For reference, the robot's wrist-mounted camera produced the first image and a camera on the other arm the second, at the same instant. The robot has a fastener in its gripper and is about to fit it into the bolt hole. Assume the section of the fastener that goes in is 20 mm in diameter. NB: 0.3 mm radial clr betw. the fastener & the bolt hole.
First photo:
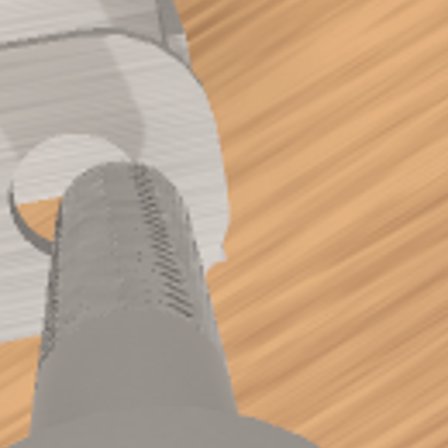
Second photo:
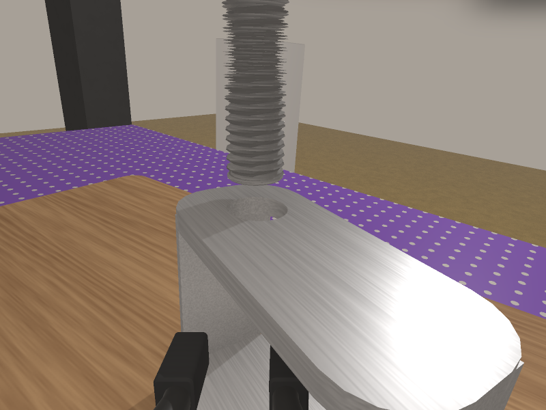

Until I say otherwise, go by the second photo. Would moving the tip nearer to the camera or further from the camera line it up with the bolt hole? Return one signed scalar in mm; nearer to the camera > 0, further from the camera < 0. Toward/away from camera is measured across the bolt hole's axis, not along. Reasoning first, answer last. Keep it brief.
The second photo: tip at (255, 176), bolt hole at (257, 208)
The first photo: tip at (122, 222), bolt hole at (76, 197)
Let g be the gap along the axis, d the offset away from the second photo's camera, and s the offset to the right in the second photo
s ≈ -1.1 mm
In the second photo it looks 10.7 mm out along the axis: 0.92 g + 0.39 d = 10.7
In the first photo it looks 7.1 mm across the axis (right is positive): 0.97 d - 0.26 s = 7.1
Solving: g = 8.7 mm, d = 7.0 mm
So: 7.0
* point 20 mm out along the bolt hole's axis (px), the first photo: (72, 239)
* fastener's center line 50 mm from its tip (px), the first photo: (130, 348)
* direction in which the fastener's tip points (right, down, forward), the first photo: [-0.17, -0.18, 0.97]
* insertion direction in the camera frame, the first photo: [-0.16, -0.22, 0.96]
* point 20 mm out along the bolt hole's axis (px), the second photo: (259, 149)
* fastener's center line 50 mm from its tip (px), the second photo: (255, 12)
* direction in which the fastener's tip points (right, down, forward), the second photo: [-0.03, 0.92, 0.39]
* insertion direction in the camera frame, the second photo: [-0.06, 0.92, 0.38]
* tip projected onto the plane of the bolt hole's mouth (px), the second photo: (254, 200)
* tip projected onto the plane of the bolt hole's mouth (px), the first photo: (121, 205)

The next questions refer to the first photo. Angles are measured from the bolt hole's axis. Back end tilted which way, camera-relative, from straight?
Toward the camera.

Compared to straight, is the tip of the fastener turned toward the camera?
No
